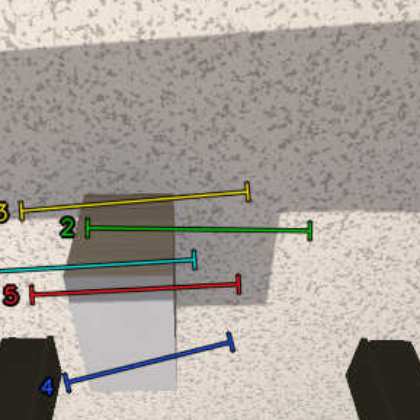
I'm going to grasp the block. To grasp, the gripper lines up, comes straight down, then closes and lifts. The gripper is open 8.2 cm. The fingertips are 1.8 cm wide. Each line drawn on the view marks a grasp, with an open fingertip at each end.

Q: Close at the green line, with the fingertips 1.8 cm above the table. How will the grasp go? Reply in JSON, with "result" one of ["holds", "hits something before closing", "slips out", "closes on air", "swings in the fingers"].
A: {"result": "hits something before closing"}
